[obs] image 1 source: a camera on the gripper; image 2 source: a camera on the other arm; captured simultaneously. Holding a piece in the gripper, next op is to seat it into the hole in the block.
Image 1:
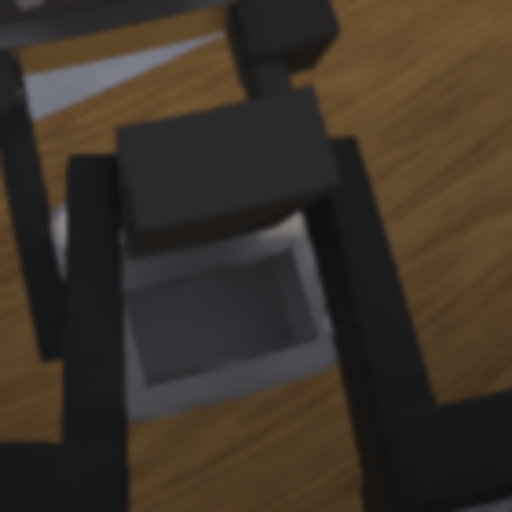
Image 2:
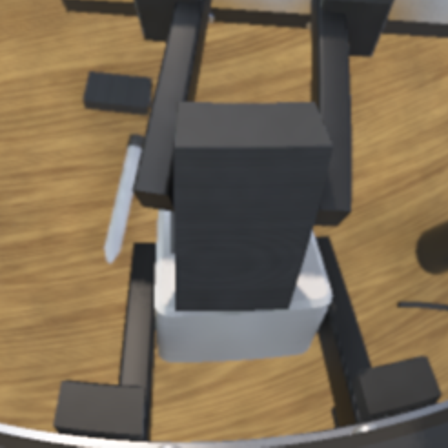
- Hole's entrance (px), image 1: [221, 317]
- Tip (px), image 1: [194, 208]
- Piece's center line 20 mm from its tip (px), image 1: [205, 191]
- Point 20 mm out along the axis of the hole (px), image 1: [236, 314]
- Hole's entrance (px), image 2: [226, 227]
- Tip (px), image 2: [231, 288]
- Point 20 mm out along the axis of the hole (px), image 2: [231, 174]
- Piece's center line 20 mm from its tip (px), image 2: [238, 235]
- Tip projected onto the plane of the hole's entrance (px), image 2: [230, 288]
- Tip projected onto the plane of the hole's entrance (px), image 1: [193, 208]
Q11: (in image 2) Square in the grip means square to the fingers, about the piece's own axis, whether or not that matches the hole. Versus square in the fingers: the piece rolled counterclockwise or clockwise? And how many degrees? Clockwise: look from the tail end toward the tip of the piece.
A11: 9° counterclockwise
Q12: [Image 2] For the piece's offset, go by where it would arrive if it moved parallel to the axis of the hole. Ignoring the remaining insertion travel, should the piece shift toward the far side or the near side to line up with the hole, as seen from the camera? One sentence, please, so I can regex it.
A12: It should shift toward the far side.
